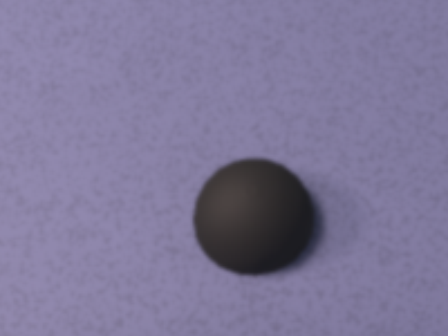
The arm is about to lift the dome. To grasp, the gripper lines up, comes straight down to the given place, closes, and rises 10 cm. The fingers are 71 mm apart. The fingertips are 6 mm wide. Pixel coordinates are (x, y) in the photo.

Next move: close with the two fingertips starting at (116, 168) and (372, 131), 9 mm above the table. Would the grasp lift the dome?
No
